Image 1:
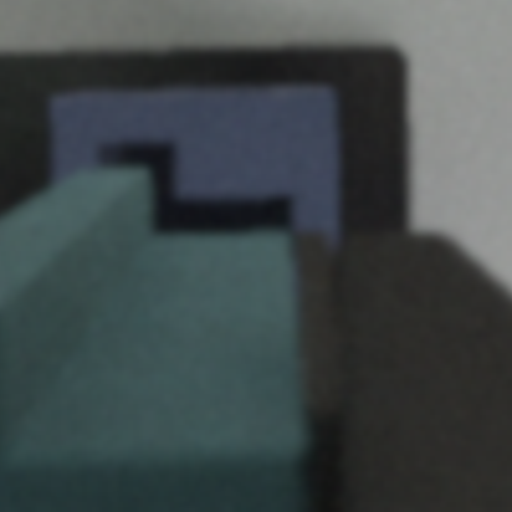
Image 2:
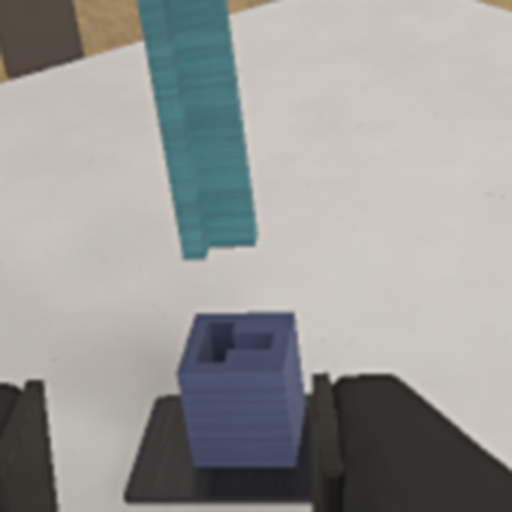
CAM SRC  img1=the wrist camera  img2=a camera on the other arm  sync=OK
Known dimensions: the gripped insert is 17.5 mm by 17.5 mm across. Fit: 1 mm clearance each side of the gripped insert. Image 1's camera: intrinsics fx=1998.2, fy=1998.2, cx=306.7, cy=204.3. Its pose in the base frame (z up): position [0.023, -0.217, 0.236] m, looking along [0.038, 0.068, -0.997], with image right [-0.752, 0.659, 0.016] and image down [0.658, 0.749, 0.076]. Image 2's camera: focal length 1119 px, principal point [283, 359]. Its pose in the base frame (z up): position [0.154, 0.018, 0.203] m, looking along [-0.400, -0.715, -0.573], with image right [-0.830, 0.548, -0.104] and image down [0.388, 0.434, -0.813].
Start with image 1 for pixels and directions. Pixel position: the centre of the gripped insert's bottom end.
[187, 269]
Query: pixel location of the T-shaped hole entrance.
[197, 237]
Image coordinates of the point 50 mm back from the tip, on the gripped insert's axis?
[151, 358]
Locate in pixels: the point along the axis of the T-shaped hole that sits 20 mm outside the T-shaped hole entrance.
[189, 257]
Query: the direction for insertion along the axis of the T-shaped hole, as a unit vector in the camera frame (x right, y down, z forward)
[-0.02, -0.08, 1.00]
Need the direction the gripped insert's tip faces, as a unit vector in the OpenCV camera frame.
[-0.02, -0.08, 1.00]
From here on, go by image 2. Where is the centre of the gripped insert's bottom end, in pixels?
[223, 243]
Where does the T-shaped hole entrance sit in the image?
[237, 341]
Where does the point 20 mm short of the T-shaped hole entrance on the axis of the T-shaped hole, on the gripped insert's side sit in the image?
[227, 278]
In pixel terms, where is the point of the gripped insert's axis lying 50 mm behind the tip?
[193, 52]
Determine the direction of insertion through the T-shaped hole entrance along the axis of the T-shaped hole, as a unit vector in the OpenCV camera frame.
[0.10, 0.81, 0.57]
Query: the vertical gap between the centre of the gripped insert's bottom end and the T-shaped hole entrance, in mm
30.5 mm
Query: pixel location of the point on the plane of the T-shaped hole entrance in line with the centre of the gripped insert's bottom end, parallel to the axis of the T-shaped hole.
[238, 341]
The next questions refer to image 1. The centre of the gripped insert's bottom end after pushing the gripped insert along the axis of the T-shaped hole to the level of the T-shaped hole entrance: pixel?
[200, 237]
